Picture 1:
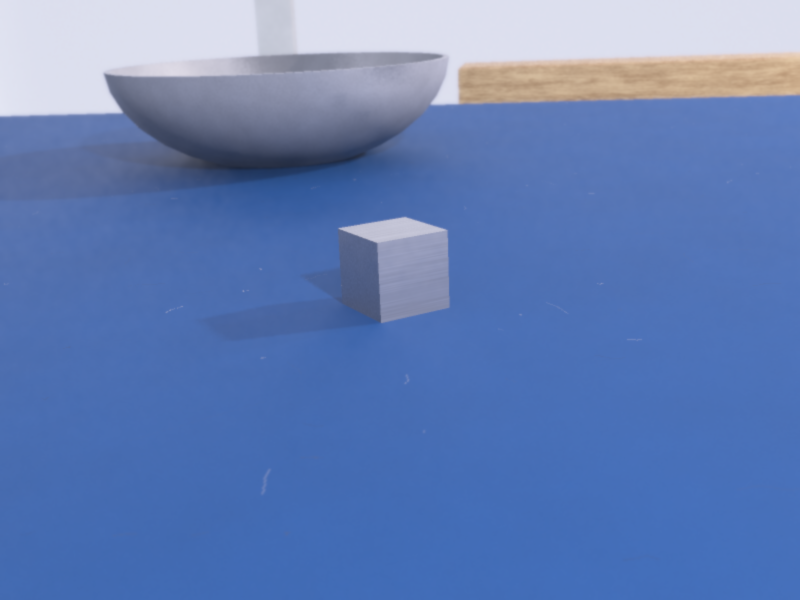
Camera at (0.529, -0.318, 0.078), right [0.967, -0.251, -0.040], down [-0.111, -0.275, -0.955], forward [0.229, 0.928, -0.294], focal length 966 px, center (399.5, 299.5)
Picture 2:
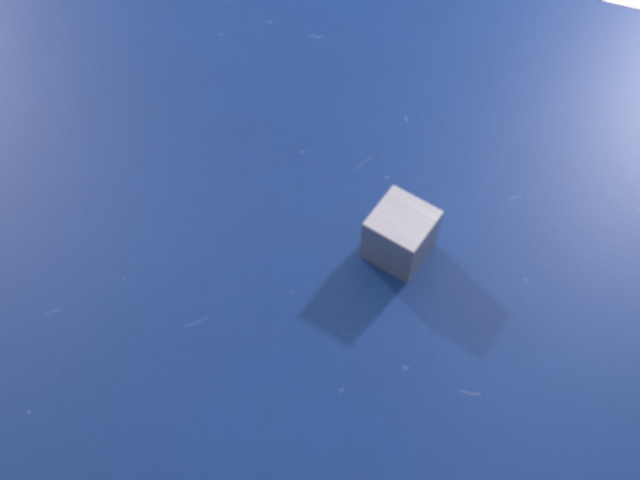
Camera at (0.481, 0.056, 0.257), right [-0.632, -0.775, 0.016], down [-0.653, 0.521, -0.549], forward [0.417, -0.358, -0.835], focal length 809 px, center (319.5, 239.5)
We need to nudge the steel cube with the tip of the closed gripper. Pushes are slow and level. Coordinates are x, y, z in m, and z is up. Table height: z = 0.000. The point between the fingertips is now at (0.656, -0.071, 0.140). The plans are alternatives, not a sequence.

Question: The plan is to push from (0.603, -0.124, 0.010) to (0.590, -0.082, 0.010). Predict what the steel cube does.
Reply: It slides along with almost no turn.

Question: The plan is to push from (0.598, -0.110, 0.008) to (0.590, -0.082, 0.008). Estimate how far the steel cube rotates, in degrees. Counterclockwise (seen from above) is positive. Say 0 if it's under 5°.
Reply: 0

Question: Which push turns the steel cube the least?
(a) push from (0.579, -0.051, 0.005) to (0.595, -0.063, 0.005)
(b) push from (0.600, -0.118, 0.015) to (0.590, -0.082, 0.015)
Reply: (b)

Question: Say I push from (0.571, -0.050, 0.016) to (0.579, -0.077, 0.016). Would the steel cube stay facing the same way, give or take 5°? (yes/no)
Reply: no

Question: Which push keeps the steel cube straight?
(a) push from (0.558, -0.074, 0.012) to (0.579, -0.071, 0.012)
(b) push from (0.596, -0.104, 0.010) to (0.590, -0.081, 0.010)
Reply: (b)
